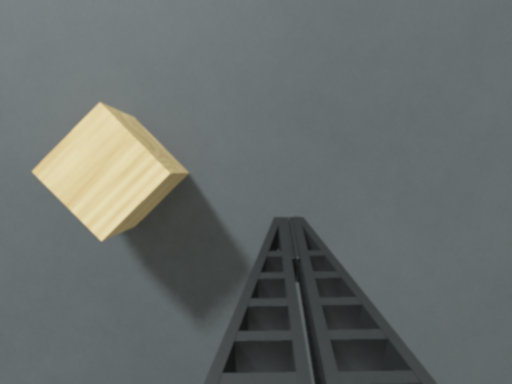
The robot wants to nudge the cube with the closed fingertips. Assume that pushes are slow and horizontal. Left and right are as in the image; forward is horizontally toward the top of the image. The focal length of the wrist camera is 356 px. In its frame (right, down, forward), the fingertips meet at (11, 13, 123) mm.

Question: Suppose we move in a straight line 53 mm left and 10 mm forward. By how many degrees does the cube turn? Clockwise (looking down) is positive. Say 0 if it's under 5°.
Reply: 19
